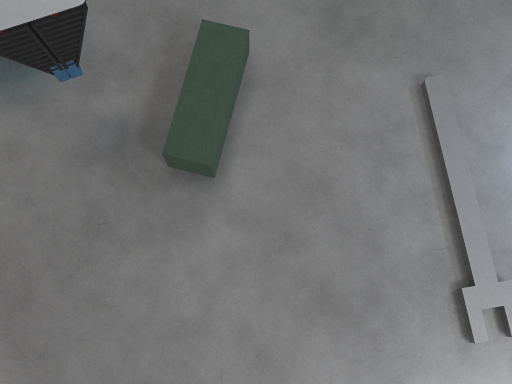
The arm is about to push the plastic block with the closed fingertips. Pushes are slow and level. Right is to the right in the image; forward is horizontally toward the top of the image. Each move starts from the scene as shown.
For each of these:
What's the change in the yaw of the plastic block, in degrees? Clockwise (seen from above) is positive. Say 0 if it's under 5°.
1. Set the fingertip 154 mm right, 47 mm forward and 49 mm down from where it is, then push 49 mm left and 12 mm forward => -30
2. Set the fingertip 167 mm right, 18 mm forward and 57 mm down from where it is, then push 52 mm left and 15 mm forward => -26
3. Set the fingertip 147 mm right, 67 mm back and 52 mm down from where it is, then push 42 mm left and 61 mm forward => 25
